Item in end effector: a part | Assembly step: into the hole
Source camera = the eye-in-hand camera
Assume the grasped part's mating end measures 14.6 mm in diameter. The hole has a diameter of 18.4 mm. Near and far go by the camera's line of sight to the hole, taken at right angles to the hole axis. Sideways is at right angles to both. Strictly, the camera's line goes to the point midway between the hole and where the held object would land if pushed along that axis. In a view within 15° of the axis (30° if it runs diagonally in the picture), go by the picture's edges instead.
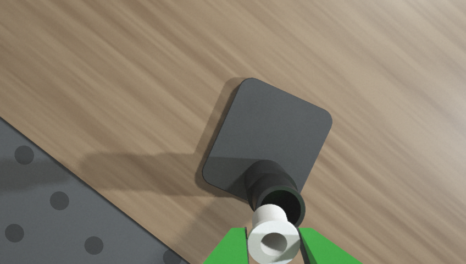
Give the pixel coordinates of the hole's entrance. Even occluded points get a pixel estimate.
[280, 210]
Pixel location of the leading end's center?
[269, 219]
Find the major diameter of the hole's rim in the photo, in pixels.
41 px
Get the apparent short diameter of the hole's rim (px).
40 px
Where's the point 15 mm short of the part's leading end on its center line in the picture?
[273, 240]
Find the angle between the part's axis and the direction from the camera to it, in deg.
31°
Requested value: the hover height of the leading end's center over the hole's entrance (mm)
8.1 mm
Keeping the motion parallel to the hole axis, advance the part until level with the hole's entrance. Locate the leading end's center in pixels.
[266, 213]
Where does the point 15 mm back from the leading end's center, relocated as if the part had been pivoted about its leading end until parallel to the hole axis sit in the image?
[273, 233]
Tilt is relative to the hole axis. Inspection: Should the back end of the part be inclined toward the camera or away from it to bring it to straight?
The back end should be inclined 11° toward the camera.
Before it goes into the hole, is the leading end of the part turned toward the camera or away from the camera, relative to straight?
toward
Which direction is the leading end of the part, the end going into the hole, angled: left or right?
right
